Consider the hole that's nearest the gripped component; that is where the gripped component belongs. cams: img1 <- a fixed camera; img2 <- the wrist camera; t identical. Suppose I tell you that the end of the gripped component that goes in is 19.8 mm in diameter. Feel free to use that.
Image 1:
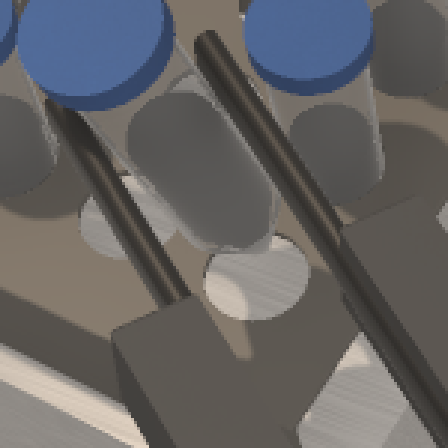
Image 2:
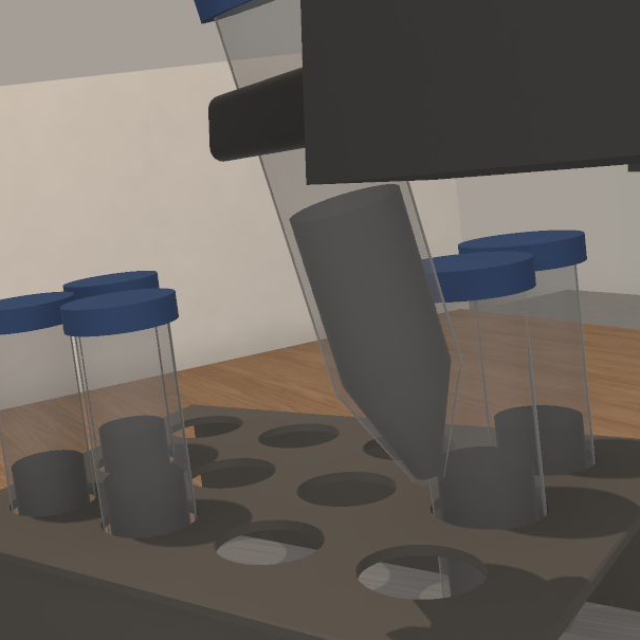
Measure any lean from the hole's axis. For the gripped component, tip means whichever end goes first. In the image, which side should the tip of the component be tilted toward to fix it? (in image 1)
Left
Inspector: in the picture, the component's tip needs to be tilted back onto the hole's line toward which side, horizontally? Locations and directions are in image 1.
Left
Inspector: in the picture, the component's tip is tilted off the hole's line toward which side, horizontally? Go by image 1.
Right
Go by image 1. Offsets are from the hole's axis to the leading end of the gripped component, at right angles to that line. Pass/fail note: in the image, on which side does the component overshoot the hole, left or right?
Right
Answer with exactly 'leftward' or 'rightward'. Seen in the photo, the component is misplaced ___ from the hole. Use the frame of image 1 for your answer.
rightward
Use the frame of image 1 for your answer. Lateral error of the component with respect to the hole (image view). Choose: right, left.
Right
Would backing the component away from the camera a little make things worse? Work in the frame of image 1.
No
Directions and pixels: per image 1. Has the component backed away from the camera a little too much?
No
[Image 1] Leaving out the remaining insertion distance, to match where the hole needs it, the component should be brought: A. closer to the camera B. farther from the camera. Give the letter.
B
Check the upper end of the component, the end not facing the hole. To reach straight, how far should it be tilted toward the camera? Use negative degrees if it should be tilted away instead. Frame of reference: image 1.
-4°
